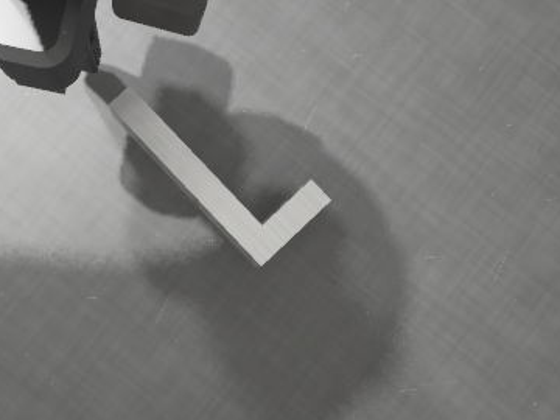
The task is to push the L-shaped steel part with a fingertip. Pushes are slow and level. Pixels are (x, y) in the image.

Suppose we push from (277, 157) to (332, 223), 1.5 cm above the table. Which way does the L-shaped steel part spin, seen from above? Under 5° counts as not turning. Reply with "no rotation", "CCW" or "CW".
CW
